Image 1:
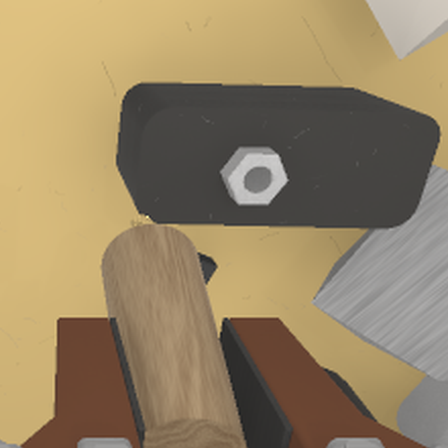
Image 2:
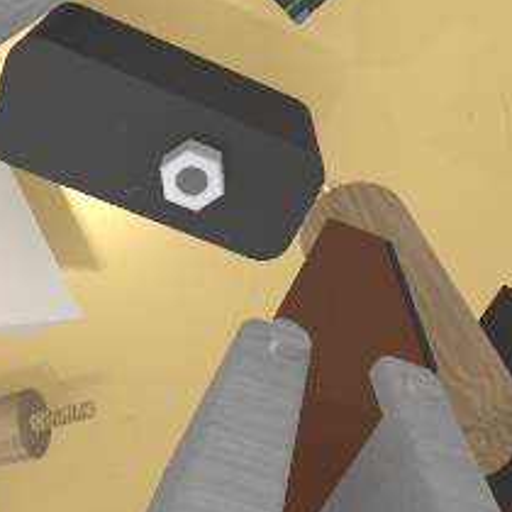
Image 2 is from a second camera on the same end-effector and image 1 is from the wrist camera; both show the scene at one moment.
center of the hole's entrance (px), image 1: (258, 180)
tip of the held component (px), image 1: (141, 224)
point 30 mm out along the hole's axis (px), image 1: (308, 226)
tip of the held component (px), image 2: (332, 191)
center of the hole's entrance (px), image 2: (192, 181)
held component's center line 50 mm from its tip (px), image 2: (400, 314)
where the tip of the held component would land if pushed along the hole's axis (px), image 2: (331, 186)
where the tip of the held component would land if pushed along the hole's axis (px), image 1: (139, 220)

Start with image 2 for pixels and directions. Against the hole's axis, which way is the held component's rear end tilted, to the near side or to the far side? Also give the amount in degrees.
near side, 2.5°

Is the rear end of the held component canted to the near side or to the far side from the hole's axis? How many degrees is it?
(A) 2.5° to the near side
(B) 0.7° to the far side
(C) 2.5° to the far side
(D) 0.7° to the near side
A

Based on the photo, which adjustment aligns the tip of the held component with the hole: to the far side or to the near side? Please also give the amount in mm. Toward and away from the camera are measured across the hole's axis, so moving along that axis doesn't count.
near side, 3.2 mm

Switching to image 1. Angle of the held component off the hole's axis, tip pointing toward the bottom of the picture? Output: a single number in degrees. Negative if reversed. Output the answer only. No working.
-5.0

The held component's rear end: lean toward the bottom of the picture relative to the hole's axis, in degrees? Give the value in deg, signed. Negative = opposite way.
5.0
